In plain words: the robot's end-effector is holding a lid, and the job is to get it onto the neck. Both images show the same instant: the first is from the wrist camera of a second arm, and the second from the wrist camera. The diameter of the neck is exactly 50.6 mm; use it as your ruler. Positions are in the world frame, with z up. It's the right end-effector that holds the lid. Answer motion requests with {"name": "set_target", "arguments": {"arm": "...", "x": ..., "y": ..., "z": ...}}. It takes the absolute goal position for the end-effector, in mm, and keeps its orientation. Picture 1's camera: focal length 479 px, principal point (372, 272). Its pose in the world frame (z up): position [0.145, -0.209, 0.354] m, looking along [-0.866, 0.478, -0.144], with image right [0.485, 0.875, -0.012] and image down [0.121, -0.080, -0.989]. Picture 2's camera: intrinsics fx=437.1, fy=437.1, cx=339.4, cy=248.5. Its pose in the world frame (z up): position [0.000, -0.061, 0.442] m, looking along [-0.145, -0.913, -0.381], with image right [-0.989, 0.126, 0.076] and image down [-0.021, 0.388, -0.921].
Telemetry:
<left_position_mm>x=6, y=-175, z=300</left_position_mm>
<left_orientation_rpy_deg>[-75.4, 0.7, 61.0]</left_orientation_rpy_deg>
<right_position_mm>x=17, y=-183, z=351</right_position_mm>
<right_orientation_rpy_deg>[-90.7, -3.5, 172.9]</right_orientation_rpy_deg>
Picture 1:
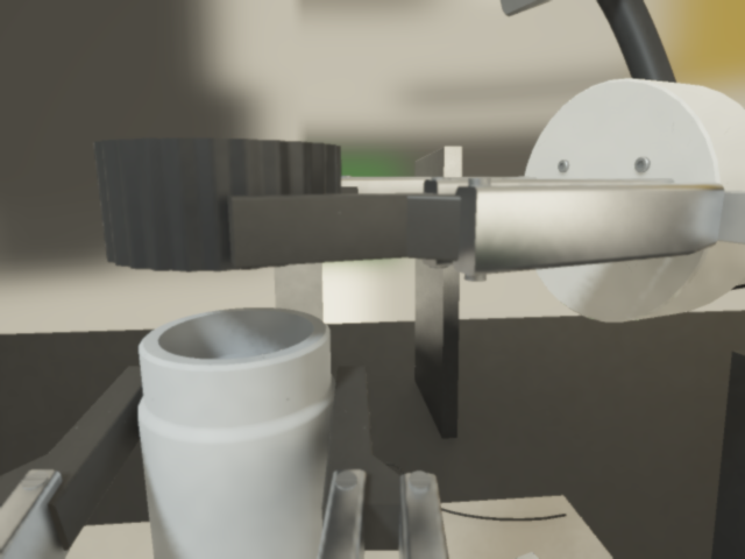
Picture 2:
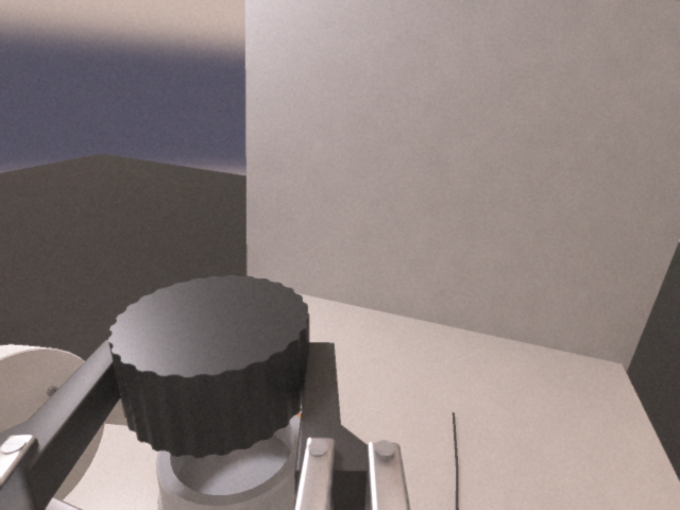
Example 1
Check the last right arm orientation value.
[-90.7, -3.5, 172.9]
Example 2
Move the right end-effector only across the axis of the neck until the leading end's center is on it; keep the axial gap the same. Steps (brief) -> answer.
Now at x=17, y=-183, z=351
Move by x=-2, y=1, z=0
x: 17 - 2 = 15
y: -183 + 1 = -182
z: 351 + 0 = 351
So: {"name": "set_target", "arguments": {"arm": "right", "x": 15, "y": -182, "z": 351}}
